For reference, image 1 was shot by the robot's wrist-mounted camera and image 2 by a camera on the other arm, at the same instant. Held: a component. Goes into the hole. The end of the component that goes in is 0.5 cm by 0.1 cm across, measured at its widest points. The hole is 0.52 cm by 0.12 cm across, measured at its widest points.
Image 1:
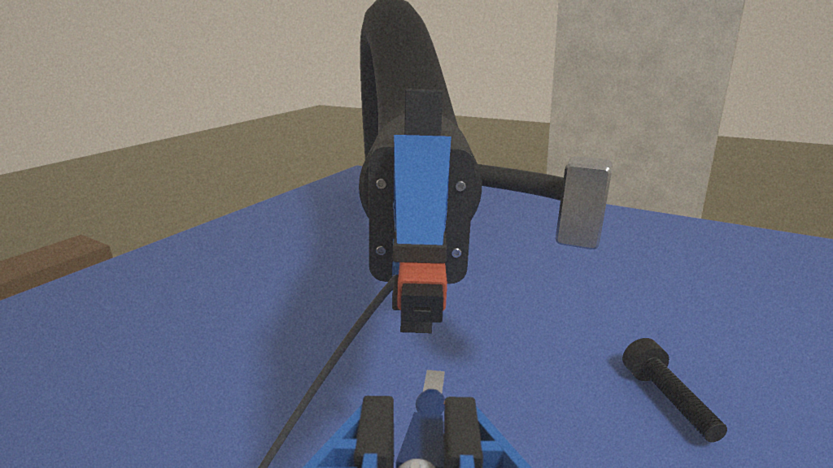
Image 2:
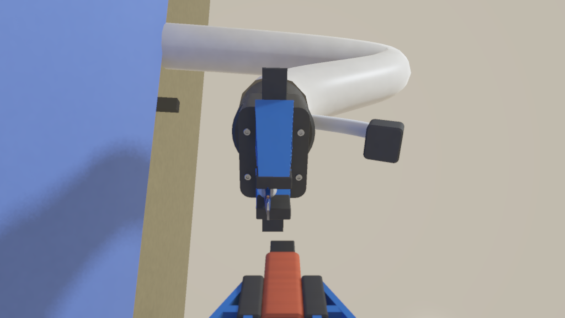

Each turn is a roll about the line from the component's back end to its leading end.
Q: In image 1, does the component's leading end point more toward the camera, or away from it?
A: Away
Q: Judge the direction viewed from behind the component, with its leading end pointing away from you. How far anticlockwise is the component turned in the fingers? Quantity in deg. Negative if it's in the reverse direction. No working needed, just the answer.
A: 0.2
